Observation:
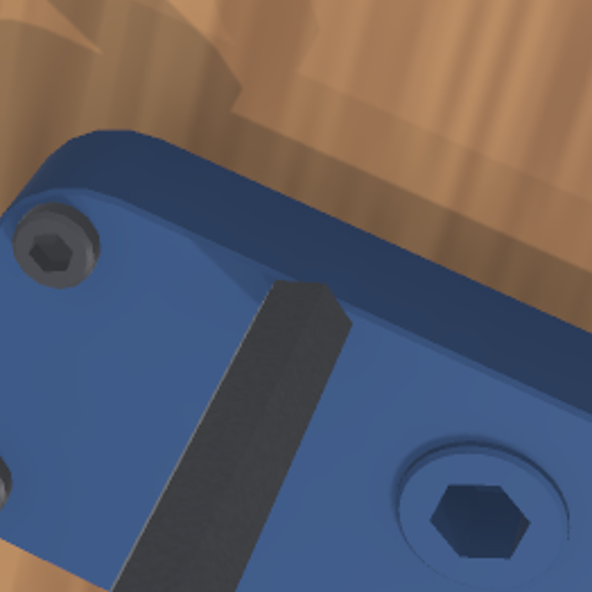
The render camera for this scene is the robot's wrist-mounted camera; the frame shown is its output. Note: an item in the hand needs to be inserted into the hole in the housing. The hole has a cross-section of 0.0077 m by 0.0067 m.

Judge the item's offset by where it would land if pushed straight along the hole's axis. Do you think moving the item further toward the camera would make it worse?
Yes

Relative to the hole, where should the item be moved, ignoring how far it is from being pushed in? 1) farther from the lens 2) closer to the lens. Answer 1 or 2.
1

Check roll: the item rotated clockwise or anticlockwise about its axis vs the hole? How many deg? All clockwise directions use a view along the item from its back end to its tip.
5.7° clockwise

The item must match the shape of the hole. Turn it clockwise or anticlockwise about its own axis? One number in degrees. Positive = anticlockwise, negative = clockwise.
+5.7

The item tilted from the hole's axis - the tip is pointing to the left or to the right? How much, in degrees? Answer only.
0.3° right

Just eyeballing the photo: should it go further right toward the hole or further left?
It should go further right.

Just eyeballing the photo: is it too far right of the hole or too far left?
It's too far left.

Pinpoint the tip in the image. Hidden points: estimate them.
(304, 317)

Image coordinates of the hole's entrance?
(479, 521)

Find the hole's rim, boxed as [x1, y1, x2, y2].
[431, 484, 528, 558]

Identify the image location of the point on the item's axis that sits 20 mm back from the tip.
(232, 466)

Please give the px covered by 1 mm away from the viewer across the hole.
10.6

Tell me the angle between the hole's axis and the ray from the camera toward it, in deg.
36.7

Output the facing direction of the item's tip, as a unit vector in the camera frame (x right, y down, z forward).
[0.34, -0.43, 0.84]

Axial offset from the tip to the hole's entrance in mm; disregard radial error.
1.5 mm

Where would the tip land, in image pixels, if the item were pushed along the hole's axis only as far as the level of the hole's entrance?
(309, 307)
